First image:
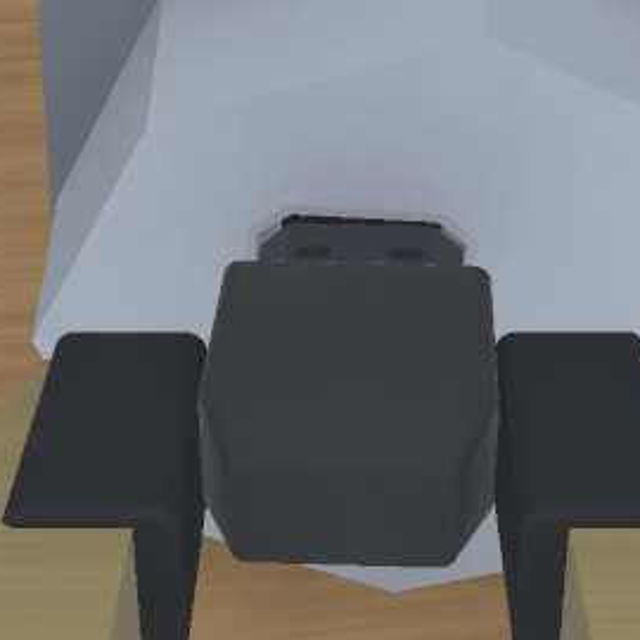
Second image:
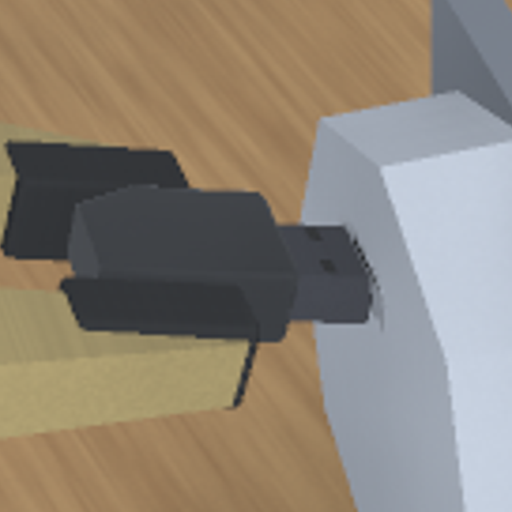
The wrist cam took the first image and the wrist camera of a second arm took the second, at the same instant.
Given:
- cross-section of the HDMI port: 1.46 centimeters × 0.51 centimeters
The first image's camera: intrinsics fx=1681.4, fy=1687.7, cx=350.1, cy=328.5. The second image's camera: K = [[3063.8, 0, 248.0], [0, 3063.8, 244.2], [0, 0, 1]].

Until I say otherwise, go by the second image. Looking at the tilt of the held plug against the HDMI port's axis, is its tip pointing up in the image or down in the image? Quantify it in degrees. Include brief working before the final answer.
Tip at (354, 269)
20 mm back along its center line: (173, 263)
If it were straight, that would be at (172, 307)
The difference has a component of 42.8 px up in the image
At about 9.6 px/mm, that's 42.8 / 9.6 = 4.5 mm
Its rear end leans asin(4.5 / 20) = 13° that way, so its tip points down in the image
Final answer: Down, 13°
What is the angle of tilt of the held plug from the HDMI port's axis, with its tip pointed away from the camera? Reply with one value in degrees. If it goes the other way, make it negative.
+7
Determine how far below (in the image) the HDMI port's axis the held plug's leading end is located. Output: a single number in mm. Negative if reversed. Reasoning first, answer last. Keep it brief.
Tip at (354, 269), HDMI port at (362, 269)
Gap along the axis ≈ 0.8 mm
Pushed straight in, it lands at (362, 267)
Its miss has a component of 1.6 px up in the image
Scale that way ≈ 9.44 px/mm
Offset = 1.6 / 9.44 = 0.2 mm
Final answer: -0.2
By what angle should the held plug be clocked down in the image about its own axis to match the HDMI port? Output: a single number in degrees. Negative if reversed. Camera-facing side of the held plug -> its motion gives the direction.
+4
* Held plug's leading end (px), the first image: (361, 251)
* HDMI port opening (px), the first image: (361, 245)
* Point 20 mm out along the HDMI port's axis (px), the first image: (363, 469)
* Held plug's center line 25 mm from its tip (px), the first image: (346, 466)
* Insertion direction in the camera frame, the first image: [0.00, -0.72, 0.69]
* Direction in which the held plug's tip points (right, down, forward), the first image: [0.04, -0.53, 0.85]
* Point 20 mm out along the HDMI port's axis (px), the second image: (180, 307)
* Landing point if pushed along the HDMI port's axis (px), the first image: (361, 242)
